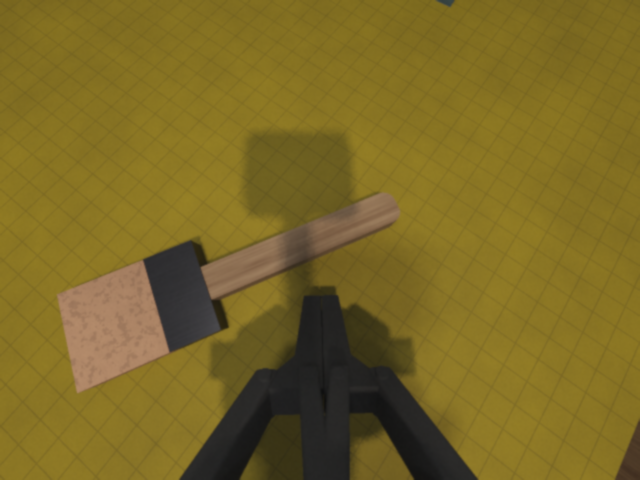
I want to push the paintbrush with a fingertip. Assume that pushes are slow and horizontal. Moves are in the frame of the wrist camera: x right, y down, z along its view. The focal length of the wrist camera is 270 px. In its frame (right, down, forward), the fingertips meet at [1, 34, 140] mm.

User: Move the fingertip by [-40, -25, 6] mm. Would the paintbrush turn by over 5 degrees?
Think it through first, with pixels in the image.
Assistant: The push goes from [321, 306] to [247, 256].
In the image, it goes mostly left.
The center of mass is at [210, 284].
The push's line passes above the center of mass.
Pushing left, above the center of mass, turns it counterclockwise.
Answer: Yes
